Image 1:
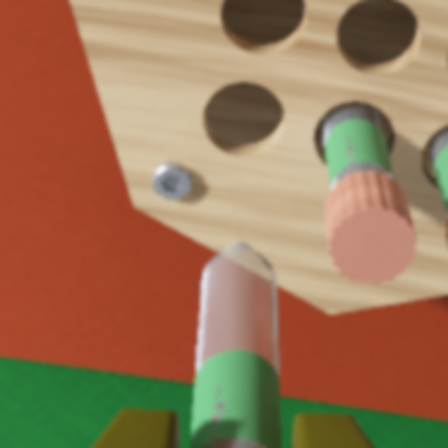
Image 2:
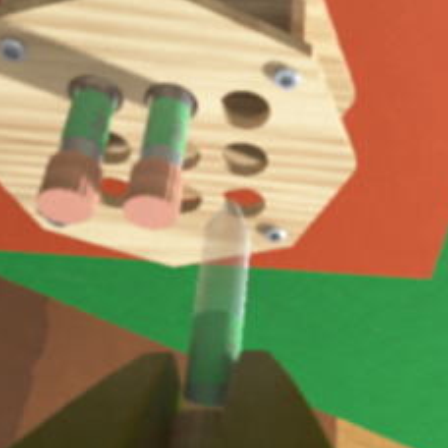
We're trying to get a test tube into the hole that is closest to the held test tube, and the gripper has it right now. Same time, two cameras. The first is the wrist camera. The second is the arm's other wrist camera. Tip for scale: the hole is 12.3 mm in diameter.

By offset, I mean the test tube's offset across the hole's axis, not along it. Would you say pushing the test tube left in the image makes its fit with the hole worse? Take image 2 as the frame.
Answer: Yes
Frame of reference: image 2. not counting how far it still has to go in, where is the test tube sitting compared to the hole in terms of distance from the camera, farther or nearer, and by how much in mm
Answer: nearer, 4.0 mm
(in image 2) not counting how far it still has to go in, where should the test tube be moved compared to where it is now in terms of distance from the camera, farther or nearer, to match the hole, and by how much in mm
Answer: farther, 4.0 mm
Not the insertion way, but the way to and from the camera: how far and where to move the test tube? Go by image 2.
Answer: 4.0 mm farther from the camera
